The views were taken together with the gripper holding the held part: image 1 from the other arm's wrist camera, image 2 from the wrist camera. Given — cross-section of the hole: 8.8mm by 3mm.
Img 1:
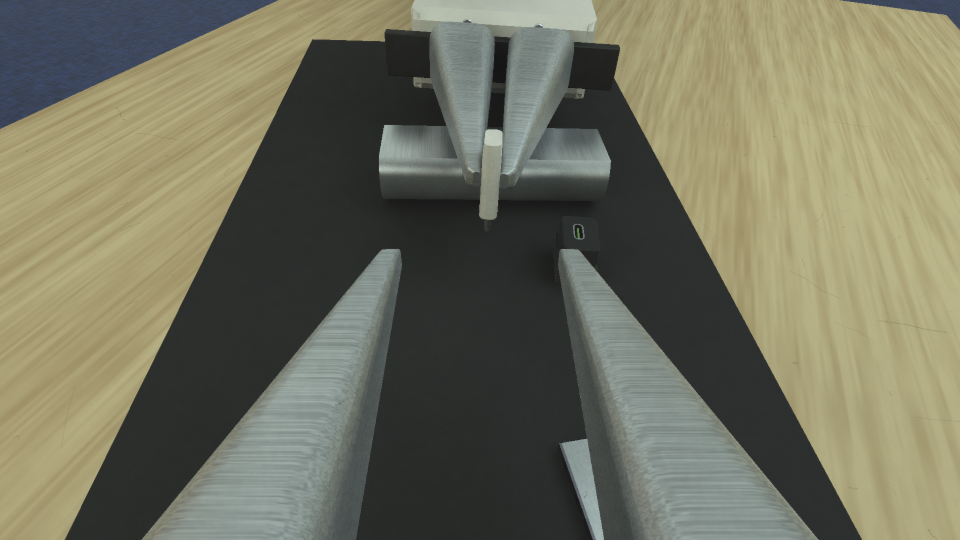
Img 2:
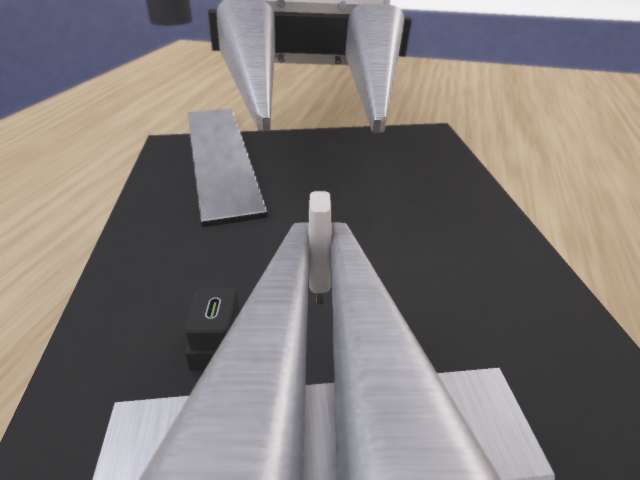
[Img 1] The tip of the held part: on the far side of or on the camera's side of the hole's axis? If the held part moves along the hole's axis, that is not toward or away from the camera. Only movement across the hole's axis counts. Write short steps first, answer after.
Img 1: lower end at [487, 225], hole at [578, 231]
Img 2: lower end at [319, 296], hole at [213, 307]
Let g be the gap along the axis, d the offset away from img 1's camera, and s the offset to the right in img 1
s ≈ -35.1 mm
In img 1 it looks -4.1 mm out along the axis: 0.8 g + 0.6 d + 0.06 s = -4.1
In img 2 it looks -3.9 mm out along the axis: 0.73 g - 0.63 d + 0.27 s = -3.9
Solving: g = 2.2 mm, d = -6.3 mm
So: camera's side
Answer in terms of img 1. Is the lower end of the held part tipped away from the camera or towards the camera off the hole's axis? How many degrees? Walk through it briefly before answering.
Lower end at [487, 225]
30 mm back along its center line: [492, 156]
If it were straight, that would be at [492, 156]
The difference has a component of 0.0 px away from the camera
At about 1.51 px/mm, that's 0.0 / 1.51 = 0.0 mm
Its upper end leans asin(0.0 / 30) = 0° that way
So: 0 degrees
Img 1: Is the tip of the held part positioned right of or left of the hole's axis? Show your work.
Lower end at [487, 225], hole at [578, 231]
Gap along the axis ≈ 2.2 mm
Pushed straight in, it lands at [487, 229]
Its miss has a component of 90.9 px left
Scale that way ≈ 2.59 px/mm
Offset = 90.9 / 2.59 = 35.1 mm
So: left
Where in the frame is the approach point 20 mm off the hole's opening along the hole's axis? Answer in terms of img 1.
[587, 188]
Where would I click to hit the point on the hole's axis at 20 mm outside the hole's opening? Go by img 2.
[204, 261]
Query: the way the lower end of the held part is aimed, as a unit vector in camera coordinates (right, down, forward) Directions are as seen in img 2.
[0.00, 0.81, 0.59]
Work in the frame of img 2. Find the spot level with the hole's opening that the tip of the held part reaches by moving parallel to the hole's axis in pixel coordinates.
[319, 301]
